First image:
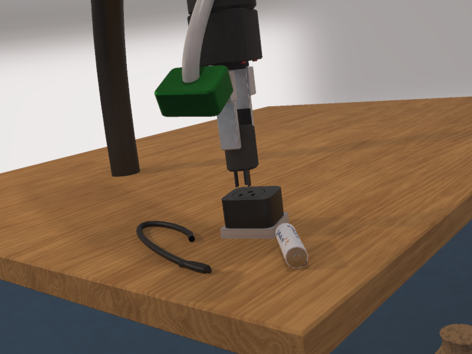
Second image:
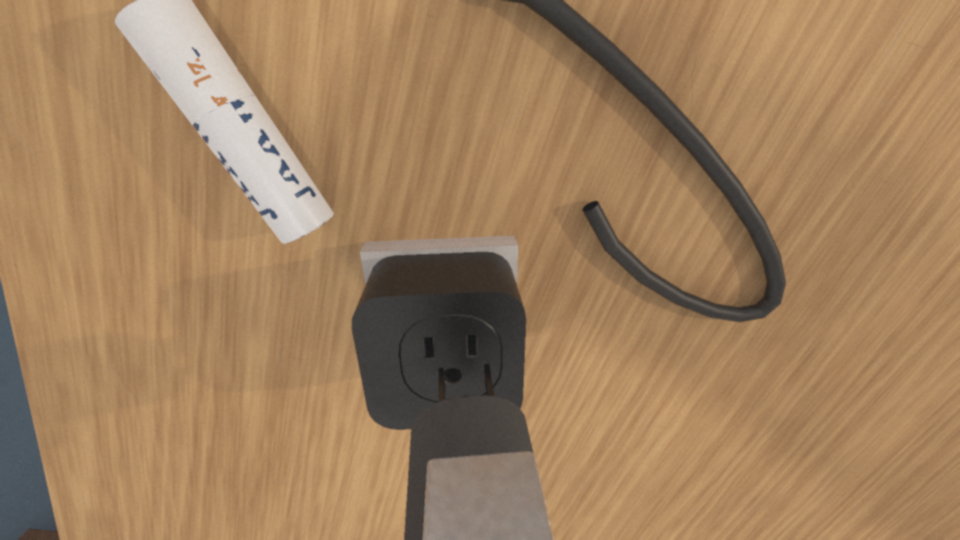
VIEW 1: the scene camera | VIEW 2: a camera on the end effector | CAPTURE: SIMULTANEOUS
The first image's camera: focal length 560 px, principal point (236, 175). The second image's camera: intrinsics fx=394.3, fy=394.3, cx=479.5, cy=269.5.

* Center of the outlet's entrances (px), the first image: (248, 193)
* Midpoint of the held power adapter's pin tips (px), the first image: (245, 185)
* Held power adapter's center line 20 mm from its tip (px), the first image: (242, 165)
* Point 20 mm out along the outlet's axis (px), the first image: (246, 173)
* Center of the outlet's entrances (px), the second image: (451, 361)
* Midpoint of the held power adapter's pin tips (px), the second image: (465, 385)
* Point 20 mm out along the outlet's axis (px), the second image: (451, 411)
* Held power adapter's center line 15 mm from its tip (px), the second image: (468, 430)
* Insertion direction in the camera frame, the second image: [-0.07, -0.44, 0.90]
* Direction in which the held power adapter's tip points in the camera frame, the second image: [-0.10, -0.51, 0.86]
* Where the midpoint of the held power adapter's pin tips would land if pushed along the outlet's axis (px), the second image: (464, 369)
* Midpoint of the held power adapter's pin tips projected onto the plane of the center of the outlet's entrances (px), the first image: (246, 192)
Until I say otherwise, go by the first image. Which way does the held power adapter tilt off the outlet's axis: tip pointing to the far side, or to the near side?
Near side
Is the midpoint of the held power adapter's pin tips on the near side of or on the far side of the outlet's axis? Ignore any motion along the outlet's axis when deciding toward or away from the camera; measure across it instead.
Far side
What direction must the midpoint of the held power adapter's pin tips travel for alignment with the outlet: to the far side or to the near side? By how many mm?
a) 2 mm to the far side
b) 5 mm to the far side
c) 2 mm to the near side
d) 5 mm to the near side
d
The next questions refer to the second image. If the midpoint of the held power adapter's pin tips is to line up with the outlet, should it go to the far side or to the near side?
Near side
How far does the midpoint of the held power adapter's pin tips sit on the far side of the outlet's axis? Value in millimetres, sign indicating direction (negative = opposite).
+3
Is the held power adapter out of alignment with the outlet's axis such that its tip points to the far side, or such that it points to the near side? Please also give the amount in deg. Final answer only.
4.6 deg to the near side
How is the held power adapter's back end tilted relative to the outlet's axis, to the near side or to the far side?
Far side
